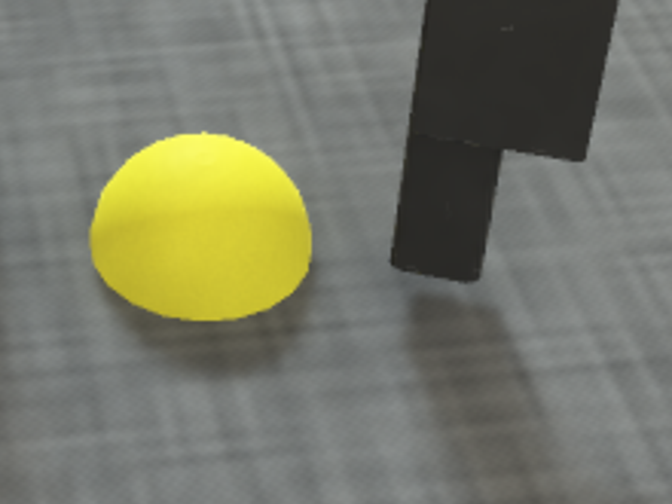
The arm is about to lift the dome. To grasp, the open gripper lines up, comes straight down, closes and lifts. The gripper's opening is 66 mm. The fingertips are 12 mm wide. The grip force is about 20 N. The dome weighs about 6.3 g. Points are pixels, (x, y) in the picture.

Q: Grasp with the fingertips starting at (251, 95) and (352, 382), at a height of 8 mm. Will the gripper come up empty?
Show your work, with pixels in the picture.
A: Way in: clear.
The fingers overlap it by 8 mm from their tips.
They meet a corner or a slope.
That's too steep for friction to hold.
Answer: Yes.
